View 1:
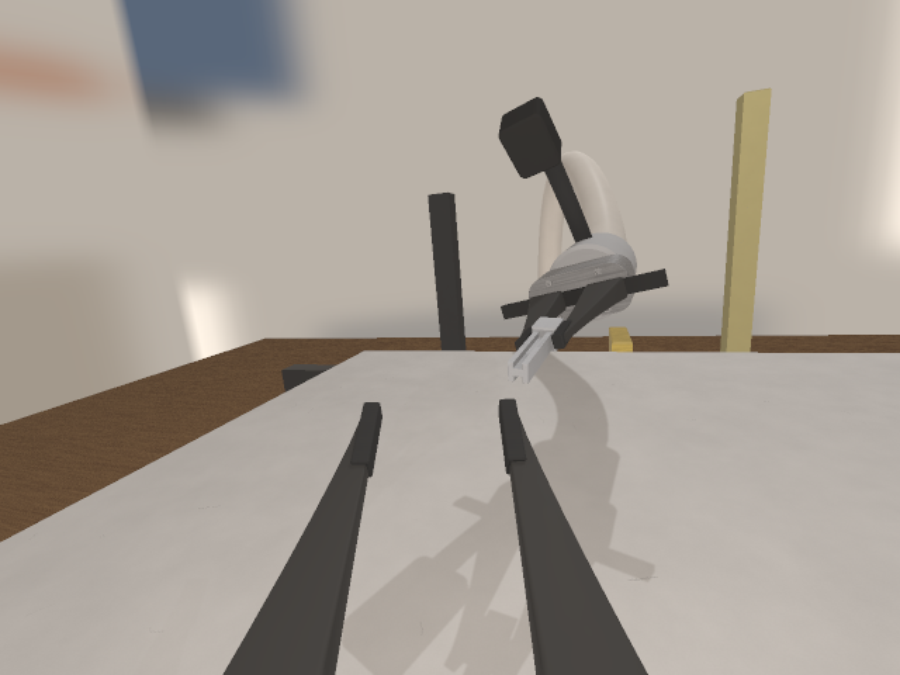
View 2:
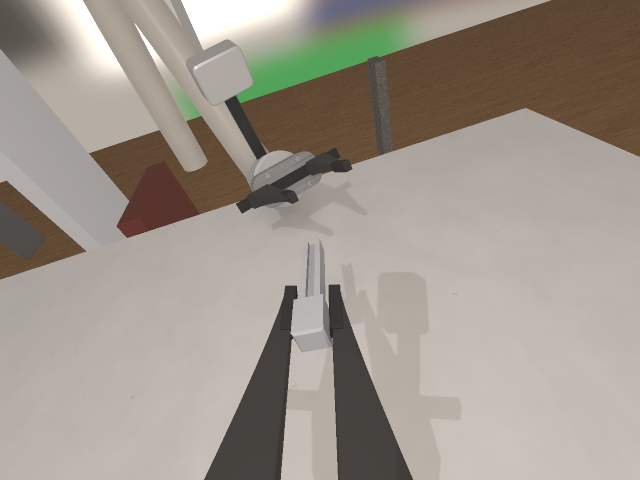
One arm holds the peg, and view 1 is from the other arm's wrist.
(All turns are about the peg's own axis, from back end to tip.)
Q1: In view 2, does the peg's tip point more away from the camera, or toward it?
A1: Away

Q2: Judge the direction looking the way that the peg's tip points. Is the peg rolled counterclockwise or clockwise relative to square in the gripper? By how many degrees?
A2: 15 degrees counterclockwise
